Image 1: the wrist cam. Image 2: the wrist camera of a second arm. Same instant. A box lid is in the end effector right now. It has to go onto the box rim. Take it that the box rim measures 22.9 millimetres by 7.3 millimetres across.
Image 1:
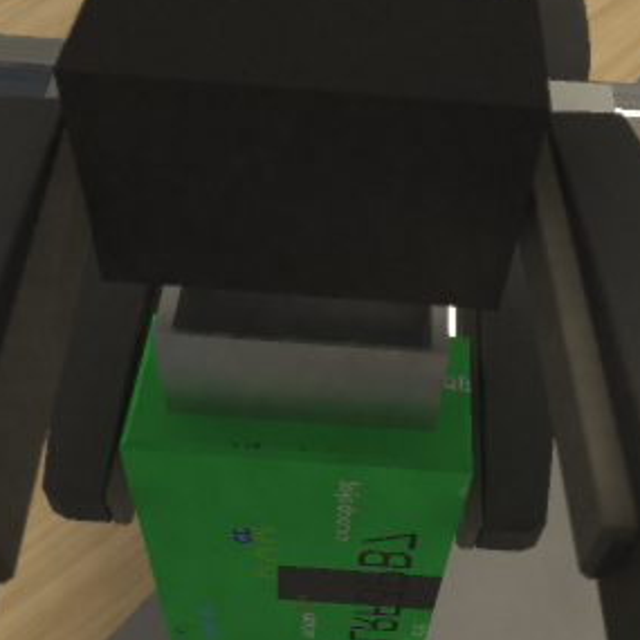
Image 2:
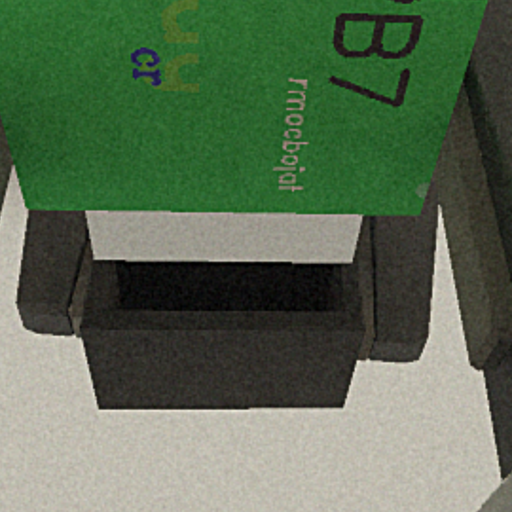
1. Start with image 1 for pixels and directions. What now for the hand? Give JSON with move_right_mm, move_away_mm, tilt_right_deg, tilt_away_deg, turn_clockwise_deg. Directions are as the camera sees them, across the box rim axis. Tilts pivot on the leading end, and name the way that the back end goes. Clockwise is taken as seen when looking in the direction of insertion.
{"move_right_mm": -0.1, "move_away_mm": 0.1, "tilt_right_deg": 0, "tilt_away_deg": 0, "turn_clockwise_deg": 0}
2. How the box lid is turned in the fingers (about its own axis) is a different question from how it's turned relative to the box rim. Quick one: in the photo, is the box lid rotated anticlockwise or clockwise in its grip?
It's rotated clockwise in its grip.
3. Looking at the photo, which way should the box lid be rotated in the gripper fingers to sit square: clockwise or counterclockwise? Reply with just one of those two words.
counterclockwise
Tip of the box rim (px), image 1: (305, 305)
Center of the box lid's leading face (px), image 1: (308, 235)
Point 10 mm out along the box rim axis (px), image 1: (307, 220)
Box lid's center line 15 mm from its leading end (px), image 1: (311, 73)
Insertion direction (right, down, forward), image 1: [-0.06, 0.68, 0.73]
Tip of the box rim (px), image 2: (225, 226)
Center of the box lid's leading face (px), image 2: (225, 274)
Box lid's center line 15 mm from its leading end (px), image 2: (223, 344)
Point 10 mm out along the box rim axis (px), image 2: (223, 283)
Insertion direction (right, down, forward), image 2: [0.06, -0.71, -0.70]
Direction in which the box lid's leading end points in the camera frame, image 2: [0.06, -0.71, -0.70]
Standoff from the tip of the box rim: 8.5 mm
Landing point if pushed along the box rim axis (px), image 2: (226, 225)
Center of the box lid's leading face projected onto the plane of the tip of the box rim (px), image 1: (307, 306)
